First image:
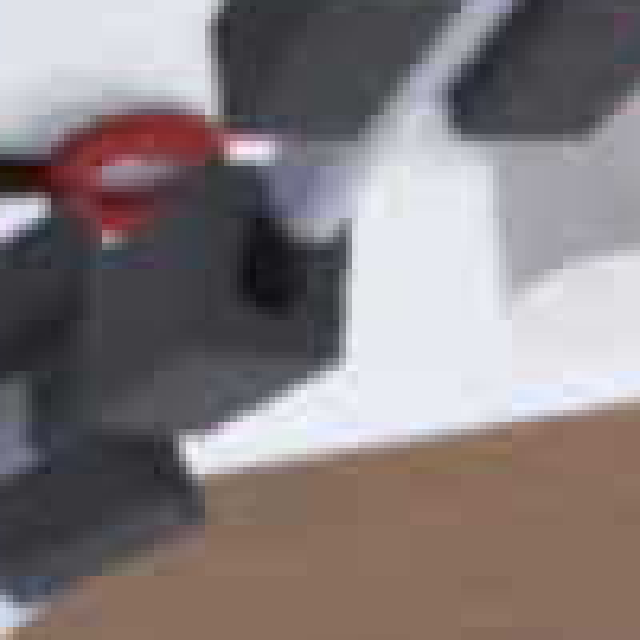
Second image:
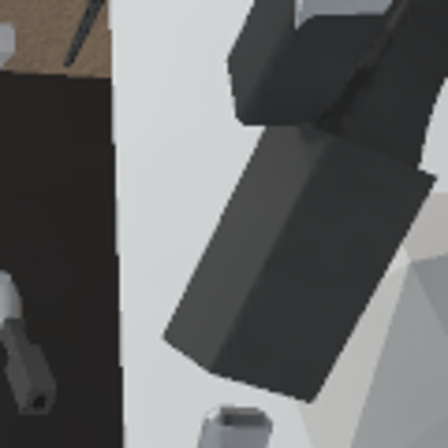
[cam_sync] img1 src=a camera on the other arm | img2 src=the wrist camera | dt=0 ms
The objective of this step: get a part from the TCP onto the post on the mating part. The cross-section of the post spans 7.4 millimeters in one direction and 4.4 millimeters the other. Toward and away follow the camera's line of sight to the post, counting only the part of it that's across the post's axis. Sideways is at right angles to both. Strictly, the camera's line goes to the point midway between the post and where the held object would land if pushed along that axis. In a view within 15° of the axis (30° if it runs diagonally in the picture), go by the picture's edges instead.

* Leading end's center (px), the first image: (273, 260)
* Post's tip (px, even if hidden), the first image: (298, 198)
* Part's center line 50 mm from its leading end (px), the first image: (53, 415)
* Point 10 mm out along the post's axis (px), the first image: (241, 276)
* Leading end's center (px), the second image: (235, 371)
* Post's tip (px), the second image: (241, 410)
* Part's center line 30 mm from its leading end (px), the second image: (380, 93)
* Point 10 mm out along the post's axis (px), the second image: (265, 321)
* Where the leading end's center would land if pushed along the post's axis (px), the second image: (225, 410)
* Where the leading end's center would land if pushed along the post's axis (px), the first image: (299, 225)
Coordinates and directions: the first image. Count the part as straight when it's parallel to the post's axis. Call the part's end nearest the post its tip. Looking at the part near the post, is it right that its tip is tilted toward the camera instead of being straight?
Yes
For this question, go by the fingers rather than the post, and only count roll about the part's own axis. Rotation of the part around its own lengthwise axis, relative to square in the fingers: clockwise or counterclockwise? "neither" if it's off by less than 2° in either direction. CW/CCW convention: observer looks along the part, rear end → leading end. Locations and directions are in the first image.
Counterclockwise
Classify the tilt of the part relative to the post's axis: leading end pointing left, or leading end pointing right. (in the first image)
Right
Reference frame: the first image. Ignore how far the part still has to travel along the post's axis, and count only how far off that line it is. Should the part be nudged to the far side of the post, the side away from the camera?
Yes
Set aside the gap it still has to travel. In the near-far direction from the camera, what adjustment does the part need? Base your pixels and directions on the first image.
Move it farther from the camera.
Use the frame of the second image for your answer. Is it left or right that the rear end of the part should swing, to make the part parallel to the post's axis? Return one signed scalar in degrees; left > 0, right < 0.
12
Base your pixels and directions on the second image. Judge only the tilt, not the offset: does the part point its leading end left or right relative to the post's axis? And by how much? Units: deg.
Left, 12°
